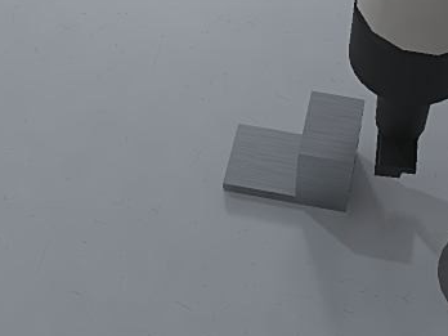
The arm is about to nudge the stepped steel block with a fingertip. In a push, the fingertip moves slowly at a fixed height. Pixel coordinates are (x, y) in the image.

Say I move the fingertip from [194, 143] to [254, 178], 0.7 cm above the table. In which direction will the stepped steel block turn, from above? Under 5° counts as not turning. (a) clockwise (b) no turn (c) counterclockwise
c
